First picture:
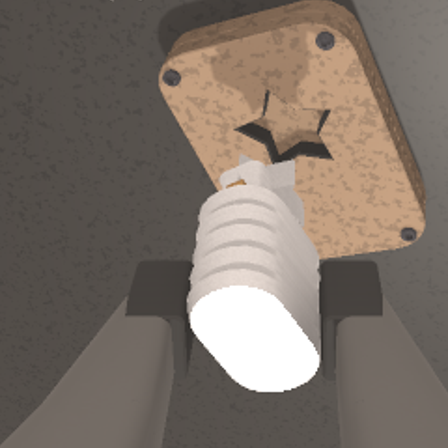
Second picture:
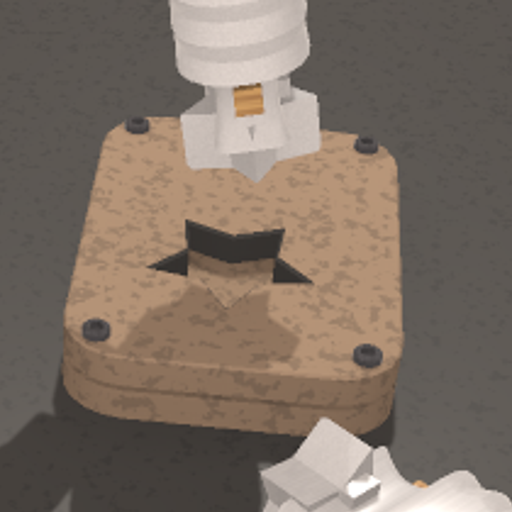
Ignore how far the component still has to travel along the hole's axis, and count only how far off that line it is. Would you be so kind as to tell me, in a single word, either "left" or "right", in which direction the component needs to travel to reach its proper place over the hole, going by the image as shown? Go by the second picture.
left

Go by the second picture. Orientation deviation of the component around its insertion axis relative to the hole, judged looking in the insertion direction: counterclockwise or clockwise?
counterclockwise

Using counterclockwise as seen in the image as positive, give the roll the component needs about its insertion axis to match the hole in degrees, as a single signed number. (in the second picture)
-6

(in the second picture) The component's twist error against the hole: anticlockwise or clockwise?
The twist error is anticlockwise.

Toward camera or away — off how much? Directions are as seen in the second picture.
2 mm toward the camera.

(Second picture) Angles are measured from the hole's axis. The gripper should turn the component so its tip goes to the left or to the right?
So the tip goes to the left.

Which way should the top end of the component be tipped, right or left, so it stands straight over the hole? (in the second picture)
It should be tipped right.
